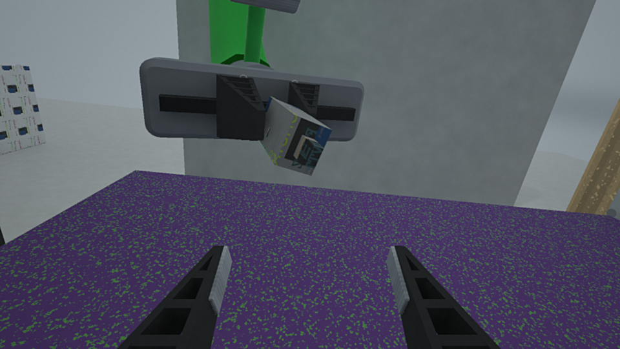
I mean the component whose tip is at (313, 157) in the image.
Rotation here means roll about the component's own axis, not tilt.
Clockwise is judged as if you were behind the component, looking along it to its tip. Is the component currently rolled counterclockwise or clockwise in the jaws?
Counterclockwise
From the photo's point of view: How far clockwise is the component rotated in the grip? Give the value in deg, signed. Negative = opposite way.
+18
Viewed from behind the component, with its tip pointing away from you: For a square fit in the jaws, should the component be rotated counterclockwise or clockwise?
Clockwise
